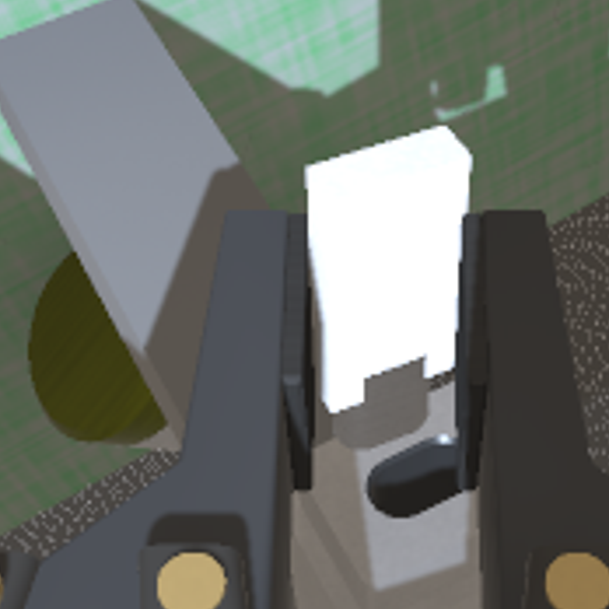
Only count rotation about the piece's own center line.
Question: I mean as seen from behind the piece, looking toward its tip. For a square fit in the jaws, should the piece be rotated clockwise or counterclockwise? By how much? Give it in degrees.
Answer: 27.5° clockwise
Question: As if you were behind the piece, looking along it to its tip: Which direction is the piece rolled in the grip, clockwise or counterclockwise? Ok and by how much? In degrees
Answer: 27.5° counterclockwise
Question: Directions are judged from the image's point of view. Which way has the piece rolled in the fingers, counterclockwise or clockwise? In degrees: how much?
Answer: 27.5° counterclockwise
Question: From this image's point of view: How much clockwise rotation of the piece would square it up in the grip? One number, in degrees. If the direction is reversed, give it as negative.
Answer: +27.5
